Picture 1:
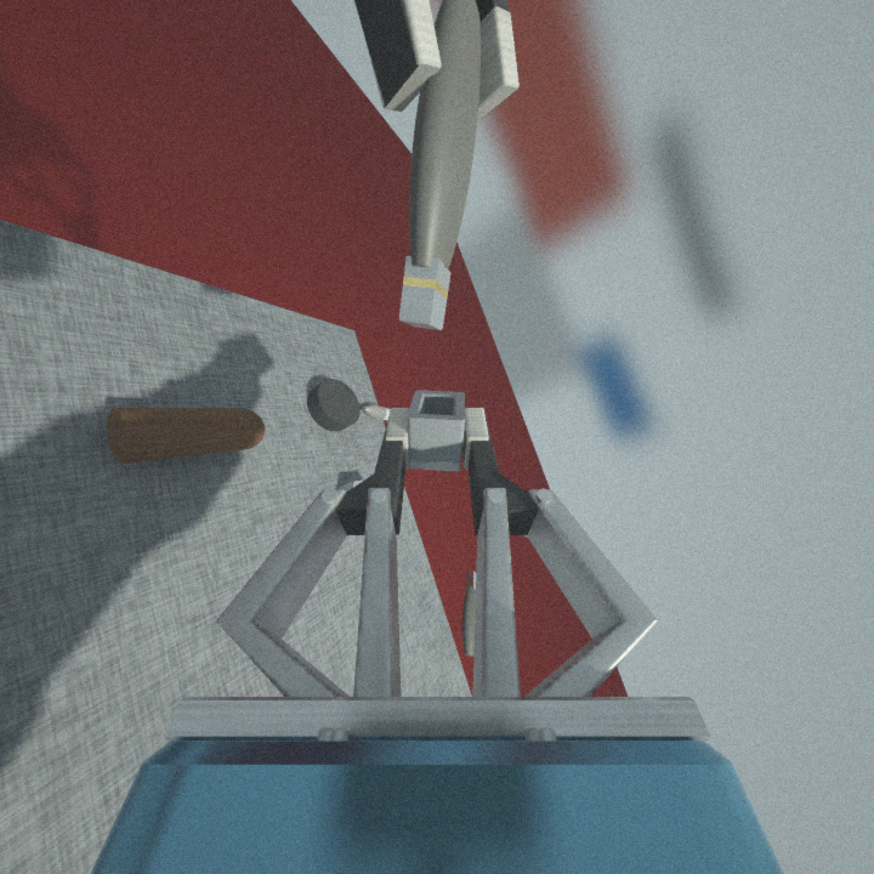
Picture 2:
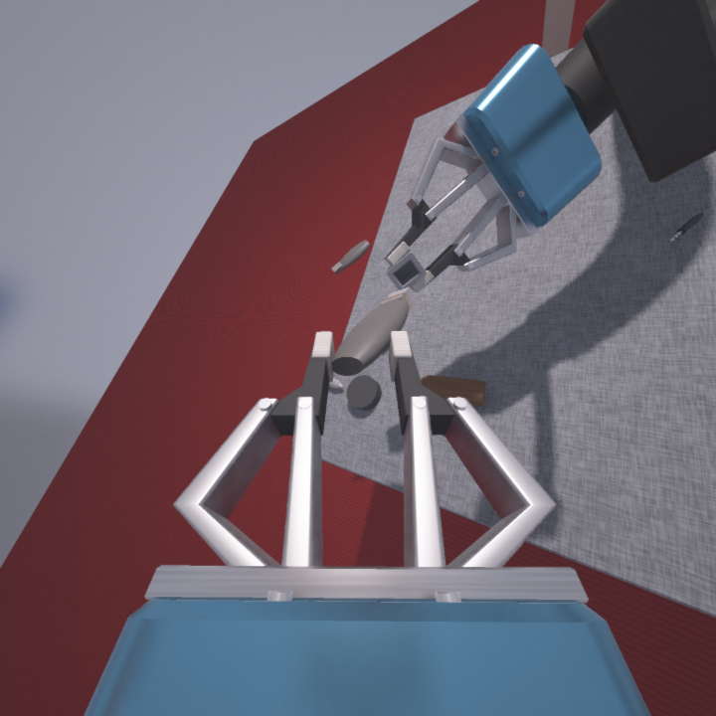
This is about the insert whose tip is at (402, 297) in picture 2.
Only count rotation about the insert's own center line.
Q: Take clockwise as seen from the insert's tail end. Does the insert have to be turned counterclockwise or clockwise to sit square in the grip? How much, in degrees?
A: clockwise, 28°
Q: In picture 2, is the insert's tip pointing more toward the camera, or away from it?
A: away
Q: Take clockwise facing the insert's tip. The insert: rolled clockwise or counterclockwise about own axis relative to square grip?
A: clockwise
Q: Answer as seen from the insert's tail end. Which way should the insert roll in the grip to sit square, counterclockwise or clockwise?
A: clockwise
